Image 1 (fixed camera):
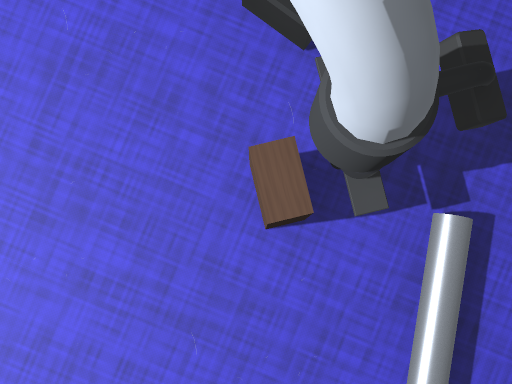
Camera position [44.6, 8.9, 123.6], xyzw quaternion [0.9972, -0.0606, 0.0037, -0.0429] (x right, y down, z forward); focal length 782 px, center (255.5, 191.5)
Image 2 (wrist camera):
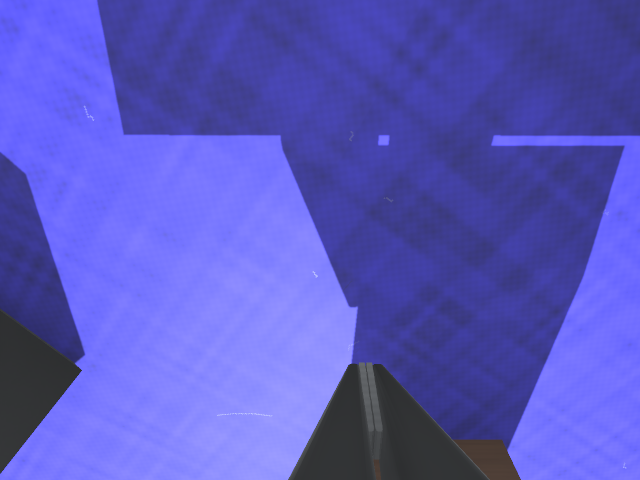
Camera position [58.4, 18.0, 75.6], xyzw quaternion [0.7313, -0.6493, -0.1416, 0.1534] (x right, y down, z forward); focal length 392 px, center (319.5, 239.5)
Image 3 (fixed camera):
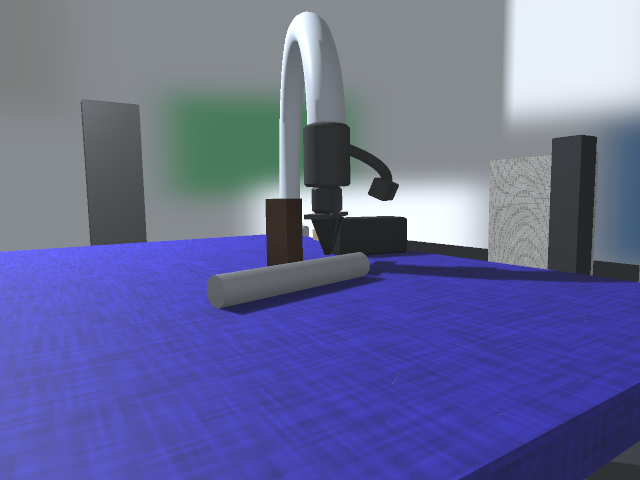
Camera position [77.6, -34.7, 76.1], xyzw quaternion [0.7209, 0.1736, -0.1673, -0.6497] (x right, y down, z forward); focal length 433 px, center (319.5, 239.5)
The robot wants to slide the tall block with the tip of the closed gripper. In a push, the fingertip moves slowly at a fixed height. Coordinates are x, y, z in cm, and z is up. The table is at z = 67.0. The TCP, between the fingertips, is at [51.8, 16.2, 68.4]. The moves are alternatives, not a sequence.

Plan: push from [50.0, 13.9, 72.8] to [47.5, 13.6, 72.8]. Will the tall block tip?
Yes.

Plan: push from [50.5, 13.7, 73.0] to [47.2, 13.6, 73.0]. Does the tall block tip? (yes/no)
yes

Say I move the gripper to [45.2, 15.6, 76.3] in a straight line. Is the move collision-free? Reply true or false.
false

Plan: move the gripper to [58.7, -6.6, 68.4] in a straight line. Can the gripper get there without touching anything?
No
